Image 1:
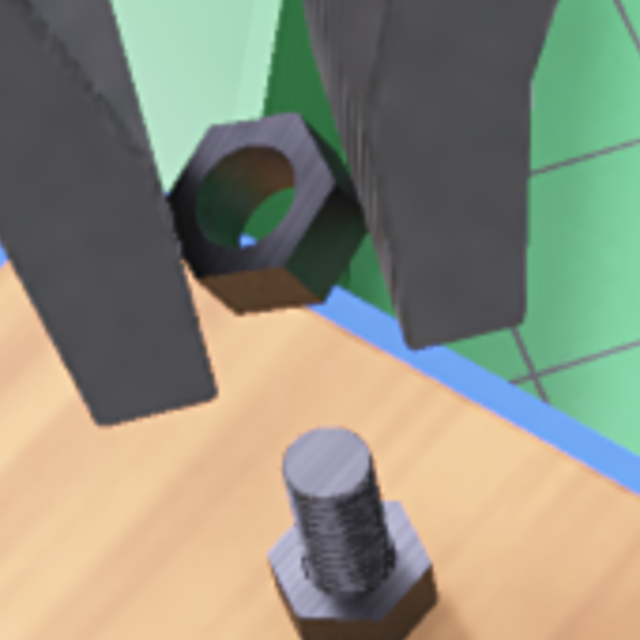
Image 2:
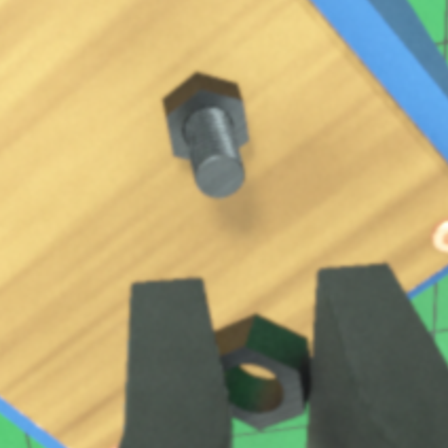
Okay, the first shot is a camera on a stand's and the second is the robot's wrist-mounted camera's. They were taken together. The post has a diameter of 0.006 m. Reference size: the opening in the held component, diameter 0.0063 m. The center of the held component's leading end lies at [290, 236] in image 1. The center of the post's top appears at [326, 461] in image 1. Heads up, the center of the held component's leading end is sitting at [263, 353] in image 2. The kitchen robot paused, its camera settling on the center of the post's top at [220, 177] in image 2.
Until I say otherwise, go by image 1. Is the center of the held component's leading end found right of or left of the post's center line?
Right

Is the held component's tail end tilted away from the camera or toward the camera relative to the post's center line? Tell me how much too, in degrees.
Toward, 5 deg

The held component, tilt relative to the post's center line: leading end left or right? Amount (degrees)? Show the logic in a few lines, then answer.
Leading end at [290, 236]
10 mm back along its center line: [200, 153]
If it were straight, that would be at [263, 120]
The difference has a component of 69.4 px left
At about 18.72 px/mm, that's 69.4 / 18.72 = 3.7 mm
Its tail end leans asin(3.7 / 10) = 22° that way, so its leading end points right
Answer: Right, 22 deg

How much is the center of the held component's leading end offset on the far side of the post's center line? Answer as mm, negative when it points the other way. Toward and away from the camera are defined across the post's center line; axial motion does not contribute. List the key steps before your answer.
Image 1: leading end at [290, 236], post at [326, 461]
Image 2: leading end at [263, 353], post at [220, 177]
Let g be the gap along the axis, d the offset away from image 1's camera, and s the offset to the right in image 1
s ≈ 0.9 mm
In image 1 it looks 12.9 mm out along the axis: 0.58 g + 0.81 d = 12.9
In image 2 it looks 17.8 mm out along the axis: 0.54 g - 0.81 d + 0.22 s = 17.8
Solving: g = 27.2 mm, d = -3.6 mm
Answer: -3.6
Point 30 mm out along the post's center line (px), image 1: [255, 157]
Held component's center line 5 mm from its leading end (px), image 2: [252, 388]
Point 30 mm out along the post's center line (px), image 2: [262, 344]
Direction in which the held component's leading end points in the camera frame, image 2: [0.32, -0.62, 0.72]
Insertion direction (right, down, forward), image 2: [-0.06, -0.59, 0.81]
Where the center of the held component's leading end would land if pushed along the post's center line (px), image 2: [226, 204]
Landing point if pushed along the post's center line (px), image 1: [350, 503]
